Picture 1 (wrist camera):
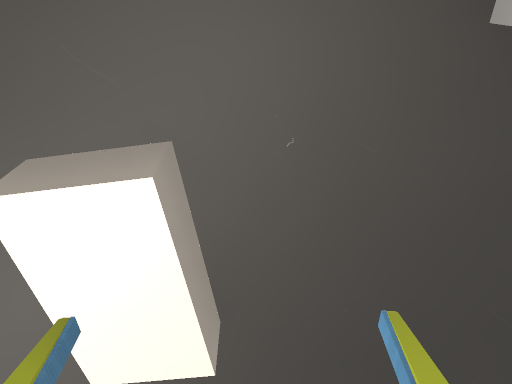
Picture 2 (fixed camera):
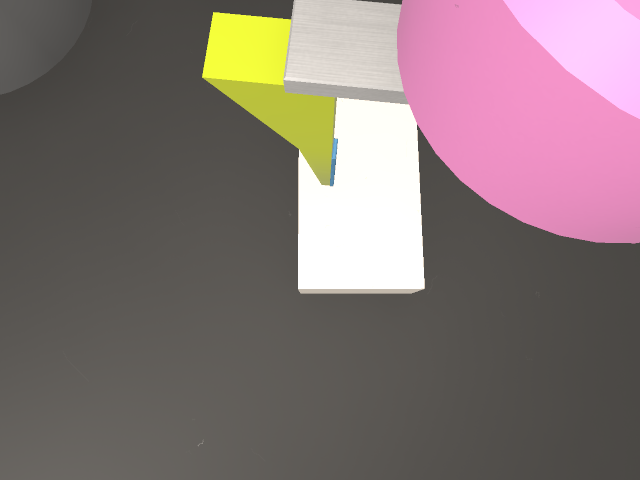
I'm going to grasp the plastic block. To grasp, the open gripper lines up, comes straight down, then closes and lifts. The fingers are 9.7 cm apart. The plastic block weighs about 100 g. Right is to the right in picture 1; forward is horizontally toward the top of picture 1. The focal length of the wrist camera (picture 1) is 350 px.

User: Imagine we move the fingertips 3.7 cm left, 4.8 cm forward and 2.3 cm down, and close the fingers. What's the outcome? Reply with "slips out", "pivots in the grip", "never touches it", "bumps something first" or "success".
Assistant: slips out

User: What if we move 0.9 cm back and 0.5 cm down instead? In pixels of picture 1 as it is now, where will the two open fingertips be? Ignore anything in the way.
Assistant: (91, 331) and (370, 325)
